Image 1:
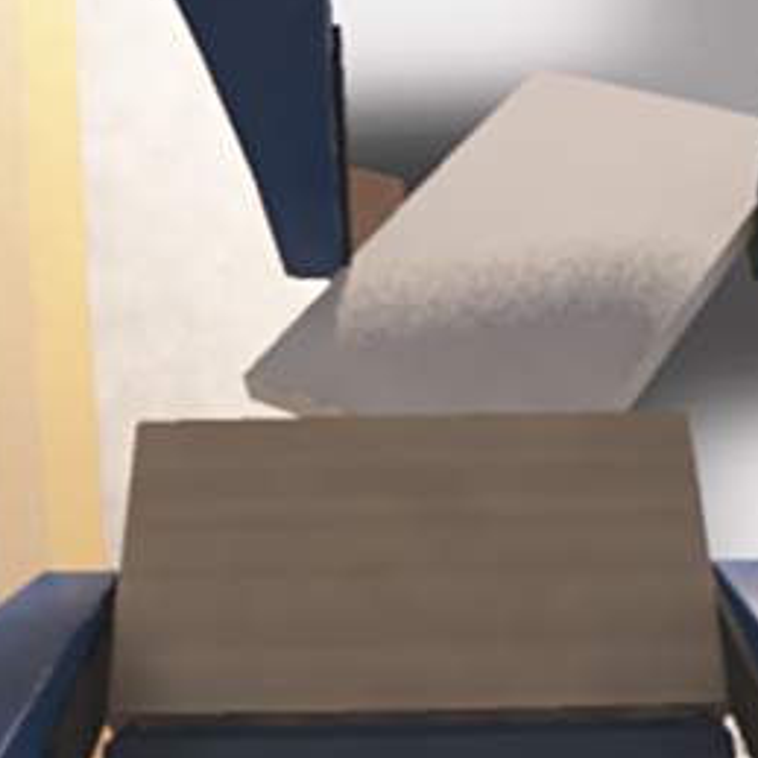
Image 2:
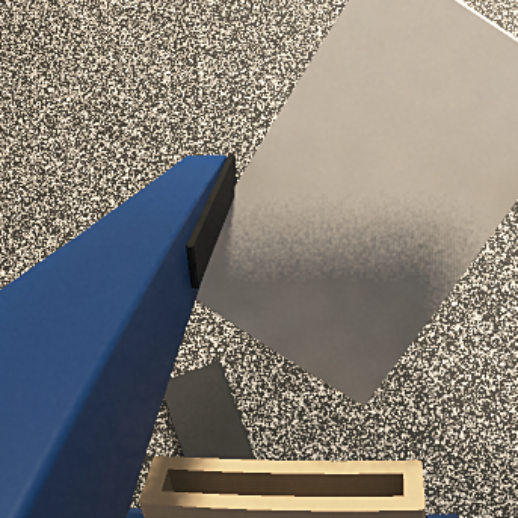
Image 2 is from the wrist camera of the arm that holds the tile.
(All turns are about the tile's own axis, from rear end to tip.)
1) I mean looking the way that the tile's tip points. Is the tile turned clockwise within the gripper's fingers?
yes
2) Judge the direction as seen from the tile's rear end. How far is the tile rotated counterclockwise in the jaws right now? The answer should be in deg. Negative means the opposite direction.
-9
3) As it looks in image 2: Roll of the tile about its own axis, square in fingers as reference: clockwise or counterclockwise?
clockwise
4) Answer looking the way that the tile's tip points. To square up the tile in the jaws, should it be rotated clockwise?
no
